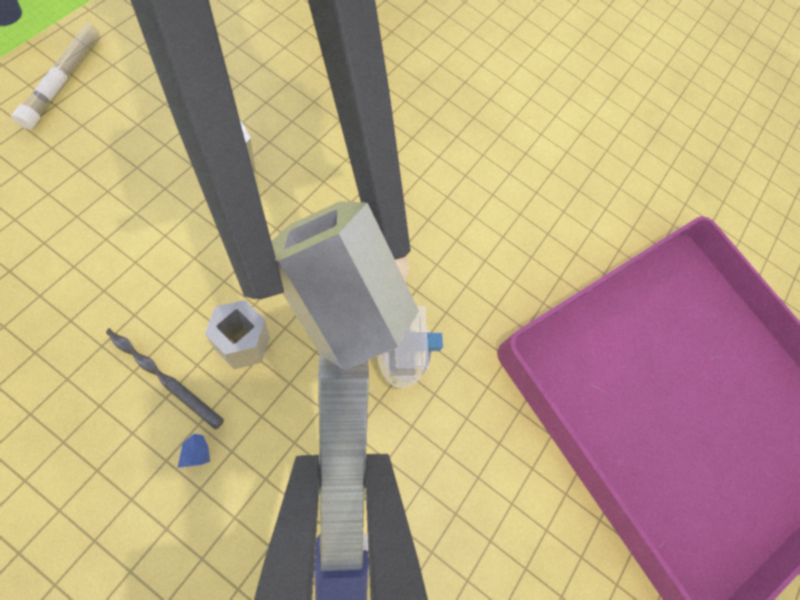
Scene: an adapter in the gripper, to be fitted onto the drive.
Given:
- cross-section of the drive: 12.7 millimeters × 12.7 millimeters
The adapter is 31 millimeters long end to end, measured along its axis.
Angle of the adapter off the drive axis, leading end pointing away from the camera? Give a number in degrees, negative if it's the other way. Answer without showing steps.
0
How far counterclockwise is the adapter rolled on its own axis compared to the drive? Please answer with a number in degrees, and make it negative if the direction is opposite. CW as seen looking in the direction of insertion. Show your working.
Across its leading end, its midline runs from (323, 353) to (416, 313)
Matched to the drive, that would run from (323, 353) to (416, 313)
So it's rolled about 0°
Answer: 0
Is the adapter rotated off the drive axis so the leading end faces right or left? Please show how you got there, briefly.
Leading end at (369, 333)
30 mm back along its center line: (314, 233)
If it were straight, that would be at (373, 221)
The difference has a component of 58.9 px left
At about 4.35 px/mm, that's 58.9 / 4.35 = 13.5 mm
Its back end leans asin(13.5 / 30) = 27° that way, so its leading end points right
Answer: Right
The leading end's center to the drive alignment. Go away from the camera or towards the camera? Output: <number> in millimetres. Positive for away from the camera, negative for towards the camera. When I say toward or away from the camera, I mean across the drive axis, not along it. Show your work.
Leading end at (369, 333), drive at (343, 363)
Gap along the axis ≈ 7.5 mm
Pushed straight on, it lands at (368, 358)
Its miss has a component of 6.1 px away from the camera
Scale that way ≈ 2.13 px/mm
Offset = 6.1 / 2.13 = 2.9 mm
Answer: -2.9
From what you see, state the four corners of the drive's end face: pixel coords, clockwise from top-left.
(319, 350), (367, 350), (369, 378), (317, 378)
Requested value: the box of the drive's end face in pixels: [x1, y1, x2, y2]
[317, 350, 369, 378]
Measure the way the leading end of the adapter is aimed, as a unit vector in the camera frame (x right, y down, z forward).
[0.40, 0.80, 0.44]
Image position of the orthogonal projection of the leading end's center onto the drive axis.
(344, 338)
